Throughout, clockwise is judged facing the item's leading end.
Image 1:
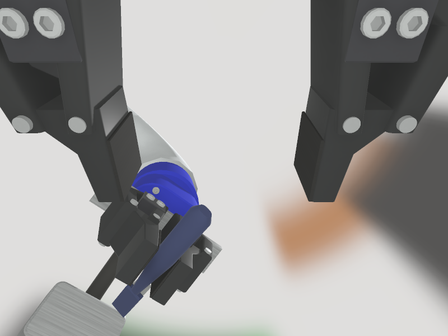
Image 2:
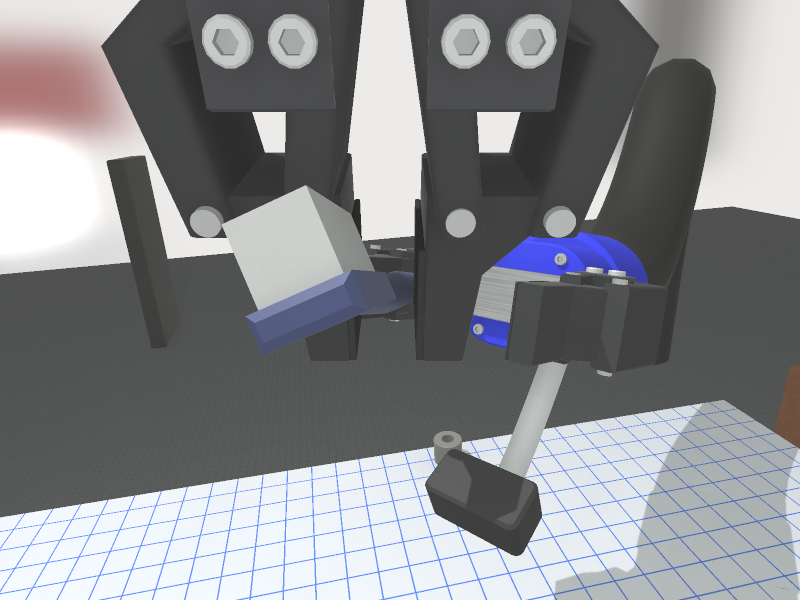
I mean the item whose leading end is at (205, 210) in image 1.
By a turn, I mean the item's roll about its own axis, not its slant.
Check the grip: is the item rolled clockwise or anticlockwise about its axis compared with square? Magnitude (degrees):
Clockwise, 23°
